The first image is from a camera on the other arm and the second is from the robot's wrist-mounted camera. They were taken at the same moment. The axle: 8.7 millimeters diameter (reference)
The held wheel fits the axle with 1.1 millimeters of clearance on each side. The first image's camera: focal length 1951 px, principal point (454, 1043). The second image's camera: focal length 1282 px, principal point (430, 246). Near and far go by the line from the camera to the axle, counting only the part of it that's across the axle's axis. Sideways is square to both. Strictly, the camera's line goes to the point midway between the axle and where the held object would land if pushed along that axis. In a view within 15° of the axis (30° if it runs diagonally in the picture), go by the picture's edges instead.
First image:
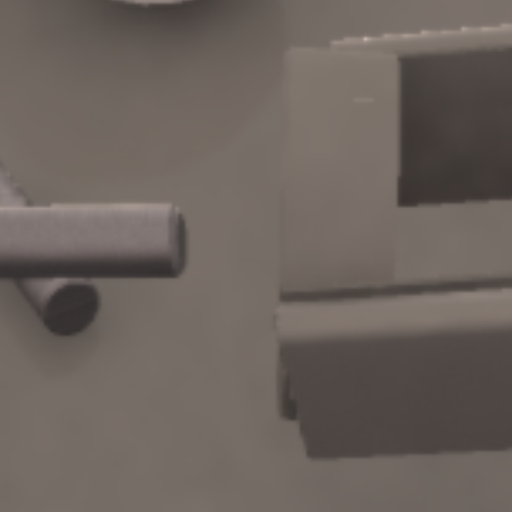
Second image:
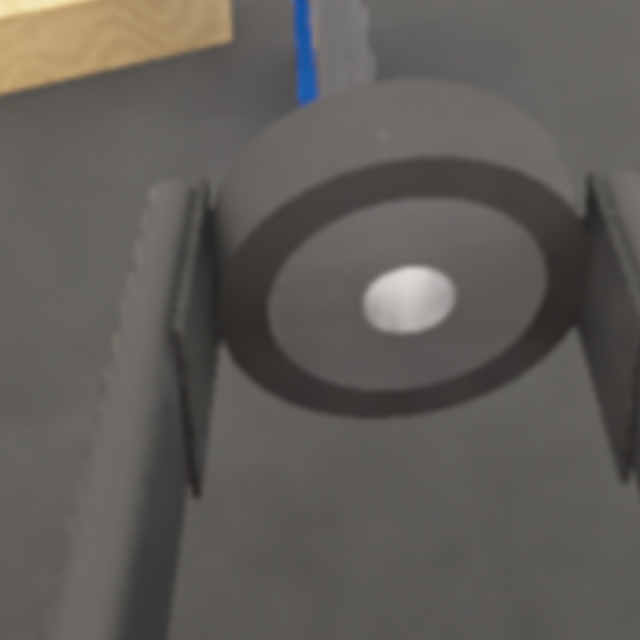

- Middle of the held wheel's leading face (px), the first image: (280, 238)
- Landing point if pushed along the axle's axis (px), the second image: (382, 163)
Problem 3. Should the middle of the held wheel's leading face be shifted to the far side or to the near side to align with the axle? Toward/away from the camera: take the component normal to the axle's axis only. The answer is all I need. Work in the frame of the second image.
Near side
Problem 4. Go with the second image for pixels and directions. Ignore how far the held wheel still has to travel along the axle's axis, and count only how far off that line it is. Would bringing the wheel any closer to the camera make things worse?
No
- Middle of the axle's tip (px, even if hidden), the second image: (356, 150)
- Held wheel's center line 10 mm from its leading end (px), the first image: (357, 243)
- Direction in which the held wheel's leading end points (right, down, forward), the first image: [-1.00, -0.03, -0.09]
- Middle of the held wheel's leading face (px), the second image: (391, 218)
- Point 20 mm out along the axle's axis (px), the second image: (367, 244)
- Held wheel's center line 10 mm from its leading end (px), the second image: (403, 276)
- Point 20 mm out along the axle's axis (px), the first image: (336, 240)
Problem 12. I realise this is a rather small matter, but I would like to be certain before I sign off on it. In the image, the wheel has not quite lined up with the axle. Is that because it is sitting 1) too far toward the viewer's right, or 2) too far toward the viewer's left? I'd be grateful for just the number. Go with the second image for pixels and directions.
1
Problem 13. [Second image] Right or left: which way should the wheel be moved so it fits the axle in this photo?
left
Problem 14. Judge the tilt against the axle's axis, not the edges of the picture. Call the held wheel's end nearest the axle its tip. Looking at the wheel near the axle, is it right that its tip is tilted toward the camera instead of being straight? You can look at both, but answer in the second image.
Yes
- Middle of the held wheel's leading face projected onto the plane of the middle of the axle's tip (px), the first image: (188, 239)
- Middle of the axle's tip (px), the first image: (182, 241)
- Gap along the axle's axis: 12.2 mm
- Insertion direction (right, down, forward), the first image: [-1.00, -0.01, 0.05]
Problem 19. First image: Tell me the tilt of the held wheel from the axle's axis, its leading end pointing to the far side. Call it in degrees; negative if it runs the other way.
-7
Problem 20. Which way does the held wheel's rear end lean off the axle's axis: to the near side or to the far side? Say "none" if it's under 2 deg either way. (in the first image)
Far side
